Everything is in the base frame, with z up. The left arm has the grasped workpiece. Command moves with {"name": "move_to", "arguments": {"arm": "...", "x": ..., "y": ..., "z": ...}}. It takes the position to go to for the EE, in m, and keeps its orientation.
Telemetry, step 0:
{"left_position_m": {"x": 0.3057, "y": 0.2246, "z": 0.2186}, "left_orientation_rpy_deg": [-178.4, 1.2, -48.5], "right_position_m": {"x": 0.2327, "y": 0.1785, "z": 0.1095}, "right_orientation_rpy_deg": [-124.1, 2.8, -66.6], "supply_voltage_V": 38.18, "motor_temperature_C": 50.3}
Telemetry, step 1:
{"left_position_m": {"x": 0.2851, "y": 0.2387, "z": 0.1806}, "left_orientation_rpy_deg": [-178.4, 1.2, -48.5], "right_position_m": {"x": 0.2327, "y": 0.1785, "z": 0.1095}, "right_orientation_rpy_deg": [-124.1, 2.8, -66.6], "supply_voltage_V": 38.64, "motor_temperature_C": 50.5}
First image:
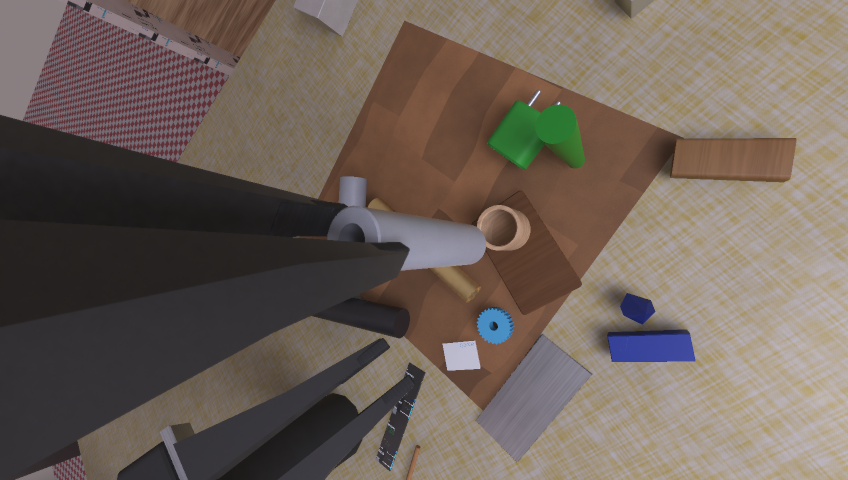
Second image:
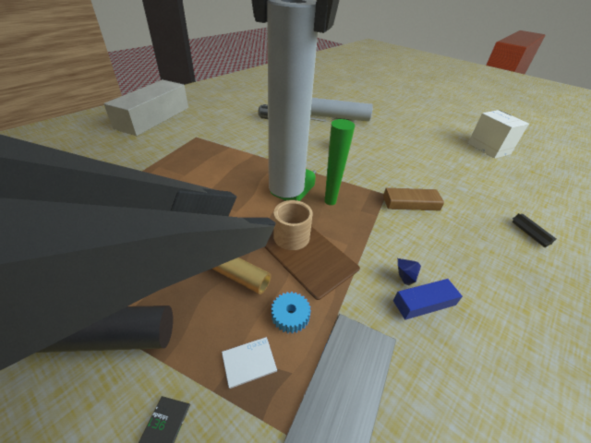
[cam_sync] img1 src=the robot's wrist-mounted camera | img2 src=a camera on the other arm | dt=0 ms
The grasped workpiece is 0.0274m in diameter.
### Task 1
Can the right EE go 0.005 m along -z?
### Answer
{"name": "move_to", "arguments": {"arm": "right", "x": 0.2327, "y": 0.1785, "z": 0.1045}}
